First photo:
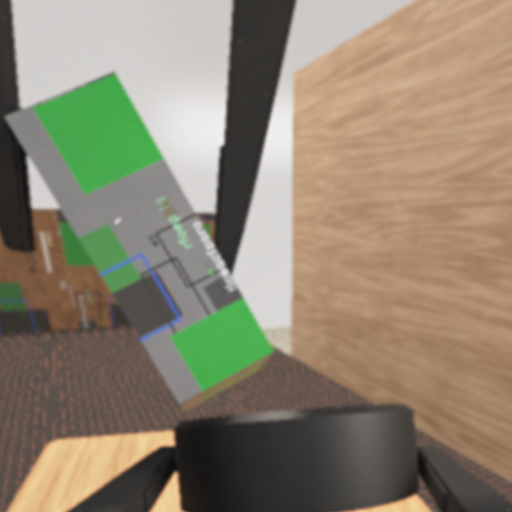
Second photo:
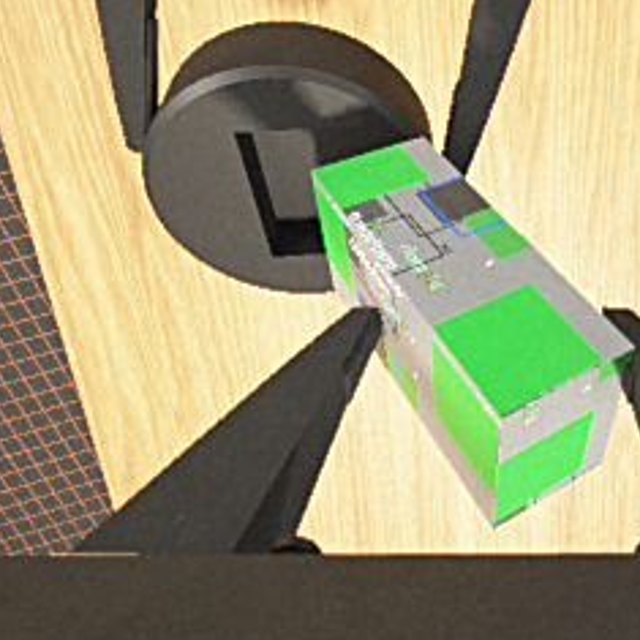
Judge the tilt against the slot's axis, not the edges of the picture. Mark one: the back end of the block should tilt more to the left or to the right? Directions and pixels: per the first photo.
right

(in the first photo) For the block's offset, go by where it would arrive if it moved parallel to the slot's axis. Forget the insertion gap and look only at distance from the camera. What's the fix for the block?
Move it away from the camera.

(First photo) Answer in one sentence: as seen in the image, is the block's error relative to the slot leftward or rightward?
Its error is leftward.

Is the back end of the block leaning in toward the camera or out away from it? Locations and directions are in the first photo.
toward

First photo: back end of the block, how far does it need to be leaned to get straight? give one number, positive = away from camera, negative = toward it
+3°

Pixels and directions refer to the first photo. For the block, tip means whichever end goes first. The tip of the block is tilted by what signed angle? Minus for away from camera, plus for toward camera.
-3°
